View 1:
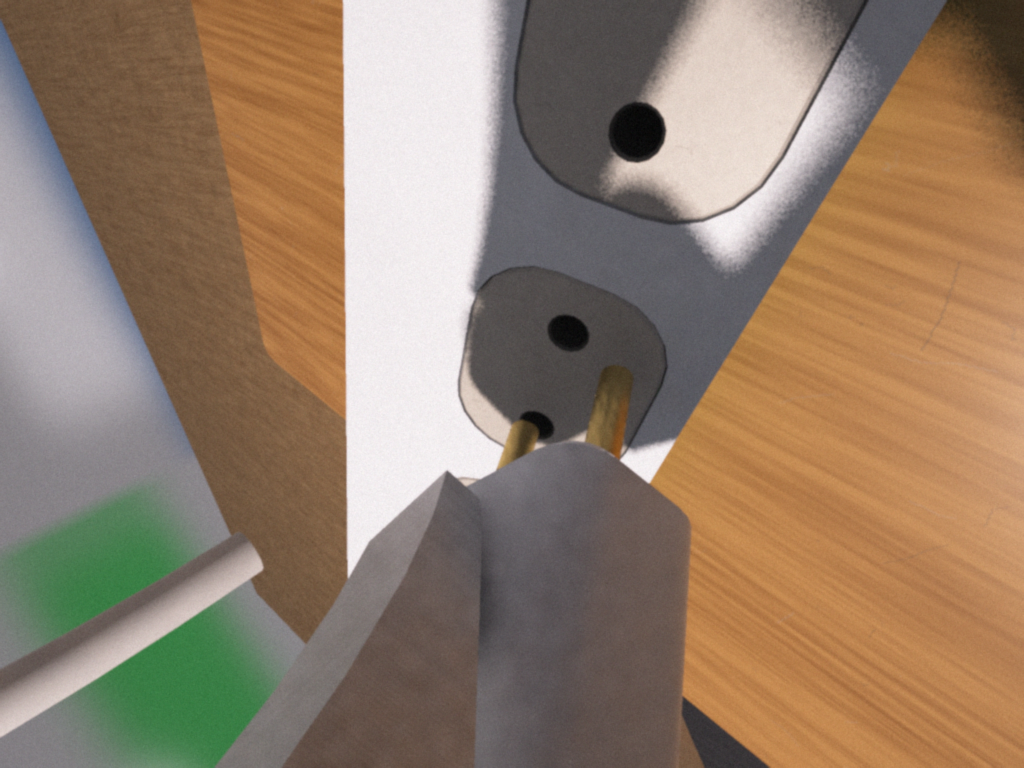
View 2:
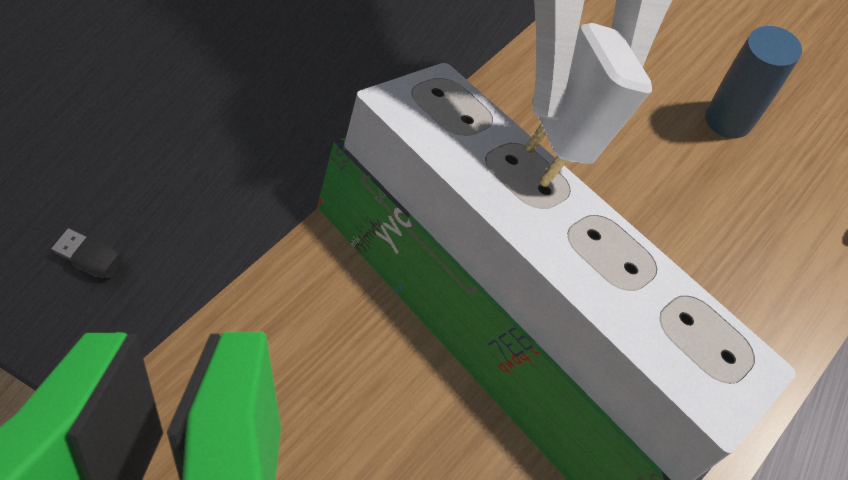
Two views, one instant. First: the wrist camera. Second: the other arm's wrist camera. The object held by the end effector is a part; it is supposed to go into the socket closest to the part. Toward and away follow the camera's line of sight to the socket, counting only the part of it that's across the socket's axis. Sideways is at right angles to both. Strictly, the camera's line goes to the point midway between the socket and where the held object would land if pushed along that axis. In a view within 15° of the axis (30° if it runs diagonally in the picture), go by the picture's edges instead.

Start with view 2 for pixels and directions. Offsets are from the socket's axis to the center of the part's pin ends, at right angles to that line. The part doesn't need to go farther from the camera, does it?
No, it doesn't.
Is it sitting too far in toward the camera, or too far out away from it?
Too far out away from it
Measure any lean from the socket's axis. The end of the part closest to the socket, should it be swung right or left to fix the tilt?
It should be swung right.
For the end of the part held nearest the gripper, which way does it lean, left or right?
right
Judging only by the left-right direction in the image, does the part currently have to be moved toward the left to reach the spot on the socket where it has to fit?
Yes
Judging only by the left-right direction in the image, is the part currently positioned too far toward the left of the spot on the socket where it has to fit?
No
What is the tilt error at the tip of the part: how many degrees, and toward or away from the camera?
5° toward the camera
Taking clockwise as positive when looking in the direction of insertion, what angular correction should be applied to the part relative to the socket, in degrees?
-29°
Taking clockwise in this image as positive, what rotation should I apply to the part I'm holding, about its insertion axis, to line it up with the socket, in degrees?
-29°
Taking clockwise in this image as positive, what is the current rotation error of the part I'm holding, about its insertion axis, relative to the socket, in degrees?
+29°
